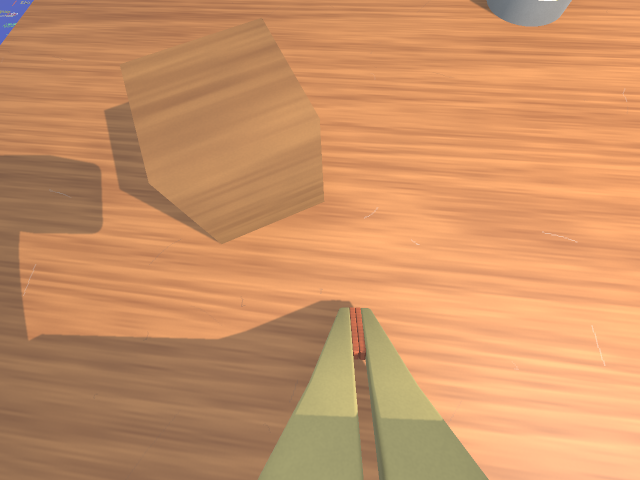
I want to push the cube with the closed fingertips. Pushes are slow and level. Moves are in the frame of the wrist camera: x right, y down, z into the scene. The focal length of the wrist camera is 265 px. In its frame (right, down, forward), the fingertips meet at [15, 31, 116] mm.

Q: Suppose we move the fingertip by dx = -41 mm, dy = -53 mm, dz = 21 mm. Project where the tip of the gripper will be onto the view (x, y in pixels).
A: [270, 197]

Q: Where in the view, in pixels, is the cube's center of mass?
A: [239, 144]

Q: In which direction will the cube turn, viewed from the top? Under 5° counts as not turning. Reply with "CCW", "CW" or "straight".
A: straight
